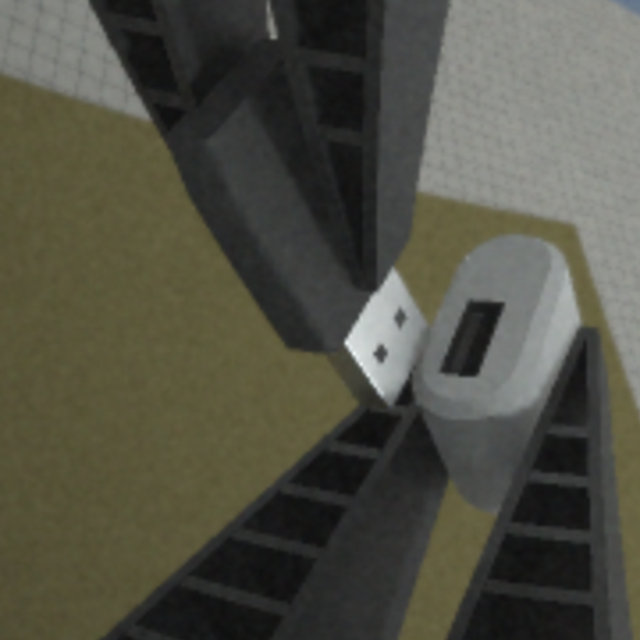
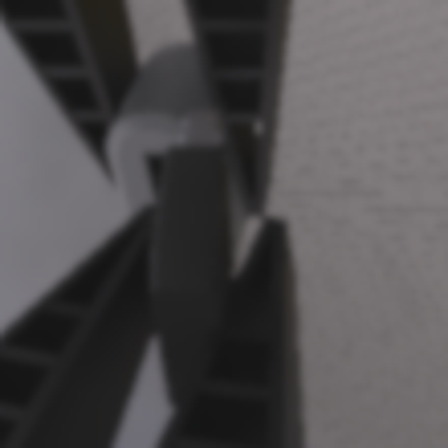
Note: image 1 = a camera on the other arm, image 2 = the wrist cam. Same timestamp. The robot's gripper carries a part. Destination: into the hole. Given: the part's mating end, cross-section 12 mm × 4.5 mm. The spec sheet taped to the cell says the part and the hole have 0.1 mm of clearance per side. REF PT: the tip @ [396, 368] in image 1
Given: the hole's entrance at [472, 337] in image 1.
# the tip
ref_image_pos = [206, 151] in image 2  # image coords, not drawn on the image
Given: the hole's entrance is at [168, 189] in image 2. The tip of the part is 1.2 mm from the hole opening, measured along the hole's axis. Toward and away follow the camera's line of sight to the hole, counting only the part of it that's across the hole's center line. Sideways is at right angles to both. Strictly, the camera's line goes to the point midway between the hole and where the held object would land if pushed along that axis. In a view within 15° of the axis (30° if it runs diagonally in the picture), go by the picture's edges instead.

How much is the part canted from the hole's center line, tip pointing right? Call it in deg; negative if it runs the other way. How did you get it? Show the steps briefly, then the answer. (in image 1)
Tip at [396, 368]
30 mm back along its center line: [270, 158]
If it were straight, that would be at [317, 151]
The difference has a component of 48.4 px left
At about 9.97 px/mm, that's 48.4 / 9.97 = 4.9 mm
Its back end leans asin(4.9 / 30) = 9° that way, so its tip points right
So: 9
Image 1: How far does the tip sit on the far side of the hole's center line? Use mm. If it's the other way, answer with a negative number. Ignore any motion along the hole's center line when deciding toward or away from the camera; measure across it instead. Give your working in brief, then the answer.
Image 1: tip at [396, 368], hole at [472, 337]
Image 2: tip at [206, 151], hole at [168, 189]
Let g be the gap along the axis, d the offset away from image 1's camera, and s the offset to the right in image 1
s ≈ -9.6 mm
In image 1 it looks -1.1 mm out along the axis: 0.72 g + 0.69 d + 0.04 s = -1.1
In image 2 it looks 2.8 mm across the axis (right is positive): 0.87 d - 0.49 s = 2.8
Solving: g = 1.1 mm, d = -2.2 mm
So: -2.2
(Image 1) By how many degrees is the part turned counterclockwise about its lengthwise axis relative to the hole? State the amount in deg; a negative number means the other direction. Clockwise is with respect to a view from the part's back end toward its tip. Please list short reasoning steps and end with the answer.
Across its tip, its midline runs from [375, 408] to [417, 329]
Matched to the hole, that would run from [379, 409] to [412, 329]
So it's rolled about 6° clockwise
So: -6
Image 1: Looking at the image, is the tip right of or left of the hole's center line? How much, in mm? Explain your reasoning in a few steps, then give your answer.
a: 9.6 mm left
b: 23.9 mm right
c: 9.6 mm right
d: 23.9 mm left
Tip at [396, 368], hole at [472, 337]
Gap along the axis ≈ 1.2 mm
Pushed straight in, it lands at [399, 375]
Its miss has a component of 82.0 px left
Scale that way ≈ 8.52 px/mm
Offset = 82.0 / 8.52 = 9.6 mm
So: a
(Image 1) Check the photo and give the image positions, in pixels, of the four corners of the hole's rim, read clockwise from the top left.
[468, 299], [505, 302], [477, 378], [437, 373]
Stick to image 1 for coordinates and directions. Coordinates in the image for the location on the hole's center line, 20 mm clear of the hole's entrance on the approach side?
[431, 203]
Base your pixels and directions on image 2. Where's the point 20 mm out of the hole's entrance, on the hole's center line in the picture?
[131, 288]
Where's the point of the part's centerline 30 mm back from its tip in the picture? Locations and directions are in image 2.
[193, 300]
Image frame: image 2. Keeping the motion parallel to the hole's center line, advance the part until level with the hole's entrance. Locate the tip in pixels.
[207, 146]
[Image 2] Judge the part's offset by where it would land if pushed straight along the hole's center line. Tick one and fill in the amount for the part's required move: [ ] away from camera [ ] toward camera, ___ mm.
Away from camera, 9.5 mm
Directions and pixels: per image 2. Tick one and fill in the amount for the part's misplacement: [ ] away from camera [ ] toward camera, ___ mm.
Toward camera, 9.5 mm
